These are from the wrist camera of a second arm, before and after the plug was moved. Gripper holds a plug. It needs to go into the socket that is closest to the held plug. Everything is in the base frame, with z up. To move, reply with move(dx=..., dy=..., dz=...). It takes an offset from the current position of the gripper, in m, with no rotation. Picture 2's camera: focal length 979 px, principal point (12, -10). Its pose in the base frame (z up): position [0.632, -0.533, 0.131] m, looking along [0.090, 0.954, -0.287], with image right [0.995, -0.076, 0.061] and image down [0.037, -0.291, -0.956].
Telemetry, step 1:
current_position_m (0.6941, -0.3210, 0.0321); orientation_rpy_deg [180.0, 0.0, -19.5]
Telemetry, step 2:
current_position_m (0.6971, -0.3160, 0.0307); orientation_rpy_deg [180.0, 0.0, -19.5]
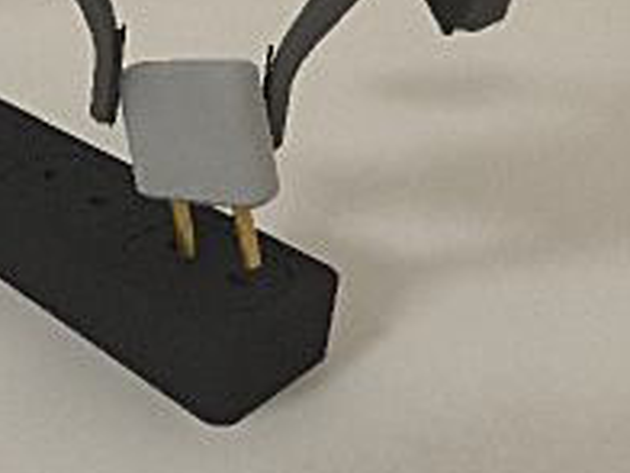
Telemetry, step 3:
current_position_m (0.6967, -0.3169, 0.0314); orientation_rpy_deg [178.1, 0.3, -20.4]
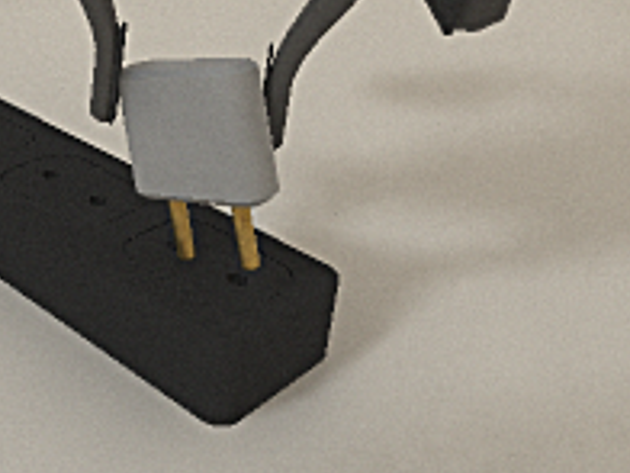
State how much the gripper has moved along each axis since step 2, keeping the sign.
(-0.0004, -0.0009, 0.0007)
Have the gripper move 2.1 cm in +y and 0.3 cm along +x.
move(dx=0.0030, dy=0.0210, dz=0.0000)
